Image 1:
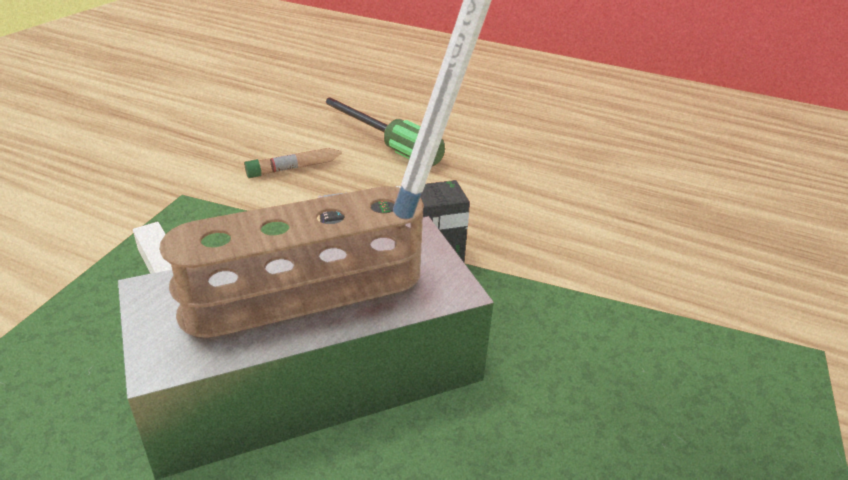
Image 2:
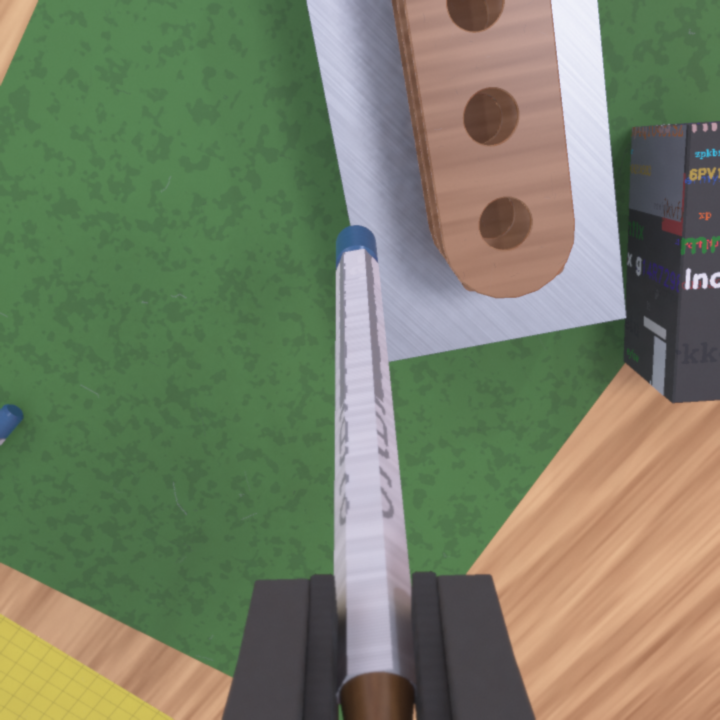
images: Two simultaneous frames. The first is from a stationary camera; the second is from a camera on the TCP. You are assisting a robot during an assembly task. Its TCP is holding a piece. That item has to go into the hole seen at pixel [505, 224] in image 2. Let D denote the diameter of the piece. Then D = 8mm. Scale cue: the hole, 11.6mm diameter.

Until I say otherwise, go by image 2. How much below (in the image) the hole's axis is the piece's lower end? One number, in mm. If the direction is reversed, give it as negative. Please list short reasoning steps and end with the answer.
Leading end at [356, 241], hole at [505, 224]
Gap along the axis ≈ 16.8 mm
Pushed straight in, it lands at [356, 231]
Its miss has a component of 7.2 px down in the image
Scale that way ≈ 4.55 px/mm
Offset = 7.2 / 4.55 = 1.6 mm
Answer: +1.6
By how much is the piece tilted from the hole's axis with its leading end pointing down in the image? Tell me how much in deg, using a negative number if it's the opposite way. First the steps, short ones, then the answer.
Leading end at [356, 241]
50 mm back along its center line: [362, 386]
If it were straight, that would be at [353, 292]
The difference has a component of 98.4 px down in the image
At about 6.92 px/mm, that's 98.4 / 6.92 = 14.2 mm
Its rear end leans asin(14.2 / 50) = 16° that way, so its leading end points up in the image
Answer: -16
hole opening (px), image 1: [383, 205]
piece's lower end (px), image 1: [402, 214]
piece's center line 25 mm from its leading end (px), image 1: [423, 154]
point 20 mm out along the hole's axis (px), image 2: [524, 235]
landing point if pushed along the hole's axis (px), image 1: [401, 251]
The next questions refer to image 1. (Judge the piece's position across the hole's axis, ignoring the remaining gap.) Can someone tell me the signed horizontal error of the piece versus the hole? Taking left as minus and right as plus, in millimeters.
+7.4 mm
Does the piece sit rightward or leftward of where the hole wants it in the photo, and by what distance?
Rightward, 7.4 mm
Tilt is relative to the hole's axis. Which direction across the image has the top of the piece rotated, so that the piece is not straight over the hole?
Right
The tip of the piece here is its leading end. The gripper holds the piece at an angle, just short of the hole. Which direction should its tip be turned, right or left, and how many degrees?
Right, 16 degrees
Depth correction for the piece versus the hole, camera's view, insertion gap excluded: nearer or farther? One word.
farther
